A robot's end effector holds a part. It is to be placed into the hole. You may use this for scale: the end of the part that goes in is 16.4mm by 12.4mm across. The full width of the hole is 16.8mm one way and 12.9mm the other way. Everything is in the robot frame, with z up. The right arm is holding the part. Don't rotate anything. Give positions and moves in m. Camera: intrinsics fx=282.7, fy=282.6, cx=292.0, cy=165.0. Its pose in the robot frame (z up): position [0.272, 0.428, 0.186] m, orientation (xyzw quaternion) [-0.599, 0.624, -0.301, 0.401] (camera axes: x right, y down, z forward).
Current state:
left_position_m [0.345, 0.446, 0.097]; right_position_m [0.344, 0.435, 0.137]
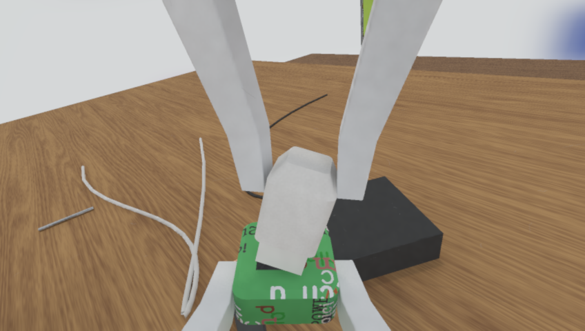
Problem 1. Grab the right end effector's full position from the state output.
[0.344, 0.435, 0.137]
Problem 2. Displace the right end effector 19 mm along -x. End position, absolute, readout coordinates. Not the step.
[0.325, 0.435, 0.137]
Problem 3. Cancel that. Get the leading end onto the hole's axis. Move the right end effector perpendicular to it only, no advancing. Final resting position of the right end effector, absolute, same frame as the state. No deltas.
[0.346, 0.436, 0.137]
